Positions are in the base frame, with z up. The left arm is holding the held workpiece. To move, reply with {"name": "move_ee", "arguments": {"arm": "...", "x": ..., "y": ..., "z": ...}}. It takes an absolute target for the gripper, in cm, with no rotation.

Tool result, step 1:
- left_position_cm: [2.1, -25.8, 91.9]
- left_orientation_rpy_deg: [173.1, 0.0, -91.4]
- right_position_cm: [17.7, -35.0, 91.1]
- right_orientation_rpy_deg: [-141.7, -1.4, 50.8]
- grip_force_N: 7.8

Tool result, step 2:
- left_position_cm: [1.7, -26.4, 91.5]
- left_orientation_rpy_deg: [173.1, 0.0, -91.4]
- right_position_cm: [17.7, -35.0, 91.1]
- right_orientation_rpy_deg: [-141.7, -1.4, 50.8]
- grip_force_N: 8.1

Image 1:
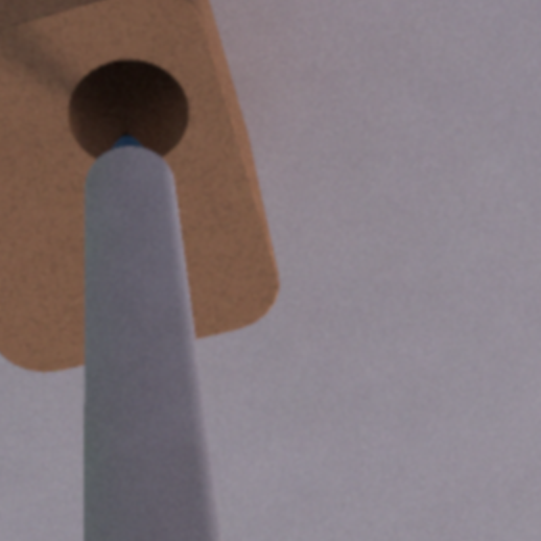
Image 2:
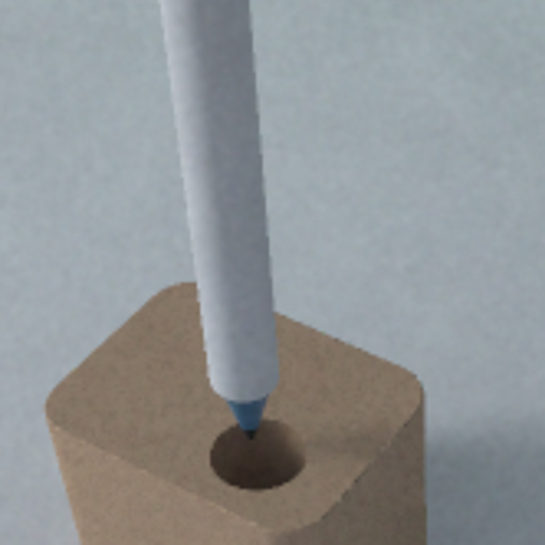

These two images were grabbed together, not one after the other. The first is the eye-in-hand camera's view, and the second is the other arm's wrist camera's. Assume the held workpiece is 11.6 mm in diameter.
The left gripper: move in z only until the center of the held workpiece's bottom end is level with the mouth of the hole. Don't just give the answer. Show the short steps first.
Now at [1.7, -26.4, 91.5]
Move by [0.0, 0.0, -0.2]
x: 1.7 + 0.0 = 1.7
y: -26.4 + 0.0 = -26.4
z: 91.5 - 0.2 = 91.3
Final answer: {"name": "move_ee", "arguments": {"arm": "left", "x": 1.7, "y": -26.4, "z": 91.3}}
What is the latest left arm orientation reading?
[173.1, 0.0, -91.4]
